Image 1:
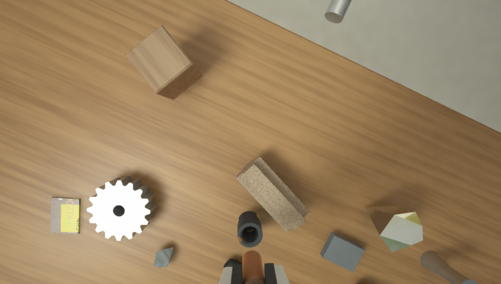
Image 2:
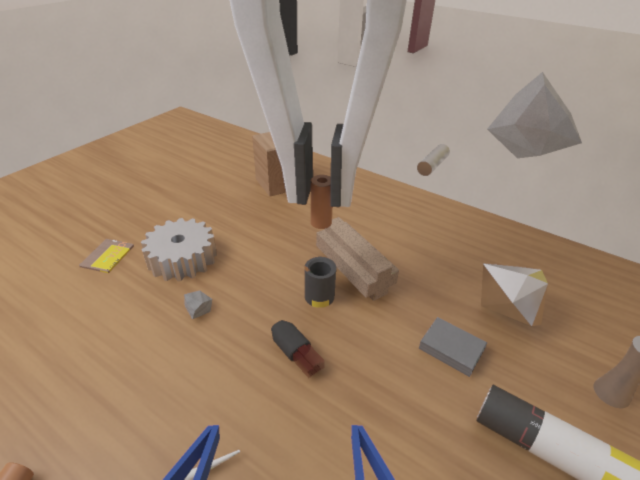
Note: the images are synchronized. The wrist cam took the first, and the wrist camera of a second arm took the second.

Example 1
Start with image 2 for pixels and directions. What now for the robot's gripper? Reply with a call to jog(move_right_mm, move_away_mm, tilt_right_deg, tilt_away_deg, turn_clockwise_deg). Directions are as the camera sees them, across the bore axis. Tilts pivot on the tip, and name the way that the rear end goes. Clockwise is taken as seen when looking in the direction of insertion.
jog(0.4, -0.1, 0, 0, 0)
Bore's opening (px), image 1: x=250, y=235
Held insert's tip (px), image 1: x=251, y=259
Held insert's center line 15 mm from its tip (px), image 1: x=252, y=273
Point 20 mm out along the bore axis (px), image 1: x=251, y=247
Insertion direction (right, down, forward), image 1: [-0.04, -0.07, 1.00]
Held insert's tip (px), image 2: x=321, y=222
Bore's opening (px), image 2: x=320, y=267
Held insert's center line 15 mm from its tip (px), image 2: x=321, y=201
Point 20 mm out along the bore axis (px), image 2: x=321, y=243
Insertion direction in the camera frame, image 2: [-0.02, 0.78, 0.63]
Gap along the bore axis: 36.0 mm
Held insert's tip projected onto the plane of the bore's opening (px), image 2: x=319, y=267
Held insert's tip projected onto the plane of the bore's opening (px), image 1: x=249, y=235
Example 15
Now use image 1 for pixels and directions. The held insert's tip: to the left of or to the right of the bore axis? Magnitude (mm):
0.4 mm left
